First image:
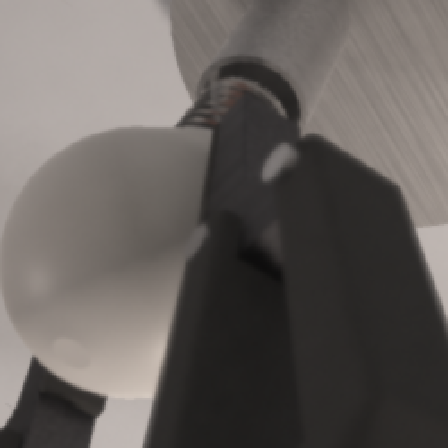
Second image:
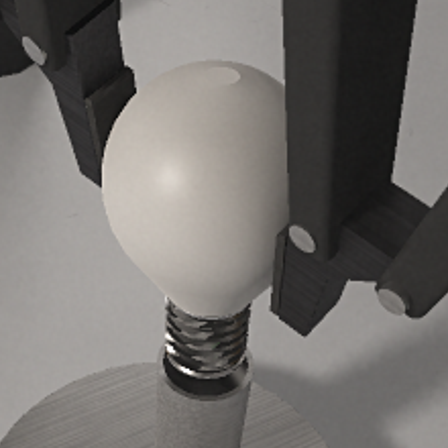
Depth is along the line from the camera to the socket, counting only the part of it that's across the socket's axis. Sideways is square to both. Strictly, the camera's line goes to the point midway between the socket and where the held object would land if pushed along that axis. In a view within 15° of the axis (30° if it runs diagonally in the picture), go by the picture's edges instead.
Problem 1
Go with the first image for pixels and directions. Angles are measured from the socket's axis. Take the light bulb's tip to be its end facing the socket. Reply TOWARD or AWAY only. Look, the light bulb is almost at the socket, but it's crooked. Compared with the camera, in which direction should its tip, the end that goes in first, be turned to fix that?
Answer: AWAY
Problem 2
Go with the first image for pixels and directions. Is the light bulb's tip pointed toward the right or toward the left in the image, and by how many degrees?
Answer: Toward the right, 4°
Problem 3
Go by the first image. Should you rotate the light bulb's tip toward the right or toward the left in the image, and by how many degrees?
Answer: Toward the left, 4°
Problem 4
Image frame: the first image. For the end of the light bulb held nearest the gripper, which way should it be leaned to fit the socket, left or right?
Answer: right
